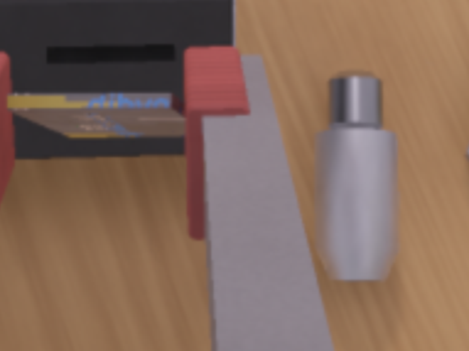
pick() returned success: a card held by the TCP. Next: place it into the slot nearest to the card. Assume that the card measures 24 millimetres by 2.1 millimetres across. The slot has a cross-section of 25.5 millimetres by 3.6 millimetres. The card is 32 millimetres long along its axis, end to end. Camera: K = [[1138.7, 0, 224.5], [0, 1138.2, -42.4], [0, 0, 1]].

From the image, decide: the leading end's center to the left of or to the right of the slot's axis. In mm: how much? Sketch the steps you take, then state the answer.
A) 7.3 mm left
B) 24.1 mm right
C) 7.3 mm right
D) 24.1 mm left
Leading end at [140, 130], slot at [110, 54]
Gap along the axis ≈ 38.3 mm
Pushed straight in, it lands at [146, 62]
Its miss has a component of 36.5 px right
Scale that way ≈ 5.03 px/mm
Offset = 36.5 / 5.03 = 7.3 mm
=> C
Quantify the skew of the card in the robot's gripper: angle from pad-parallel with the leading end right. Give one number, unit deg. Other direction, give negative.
11
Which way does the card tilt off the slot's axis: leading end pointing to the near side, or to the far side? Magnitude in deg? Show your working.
Leading end at [140, 130]
30 mm back along its center line: [91, 103]
If it were straight, that would be at [133, 206]
The difference has a component of 85.5 px to the near side
At about 6.68 px/mm, that's 85.5 / 6.68 = 12.8 mm
Its back end leans asin(12.8 / 30) = 25° that way, so its leading end points to the far side
=> 25 degrees to the far side
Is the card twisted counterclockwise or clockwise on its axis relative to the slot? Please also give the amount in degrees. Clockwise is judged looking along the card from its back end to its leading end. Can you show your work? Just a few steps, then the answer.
Across its leading end, its midline runs from [140, 136] to [140, 124]
Matched to the slot, that would run from [140, 136] to [140, 124]
So it's rolled about 0°
=> 0 degrees
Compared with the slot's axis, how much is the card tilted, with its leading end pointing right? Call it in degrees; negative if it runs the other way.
15
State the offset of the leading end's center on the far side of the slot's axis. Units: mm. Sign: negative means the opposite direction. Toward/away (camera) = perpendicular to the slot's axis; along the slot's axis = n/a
0.7
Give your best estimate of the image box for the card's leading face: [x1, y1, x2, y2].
[70, 123, 211, 137]
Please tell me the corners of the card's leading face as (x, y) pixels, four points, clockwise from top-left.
[71, 124], [211, 123], [211, 136], [70, 137]
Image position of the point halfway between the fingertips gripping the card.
[99, 108]
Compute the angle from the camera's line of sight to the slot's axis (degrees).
17
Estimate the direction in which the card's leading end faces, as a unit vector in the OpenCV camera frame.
[0.16, 0.27, 0.95]
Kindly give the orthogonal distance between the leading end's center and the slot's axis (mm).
7.3
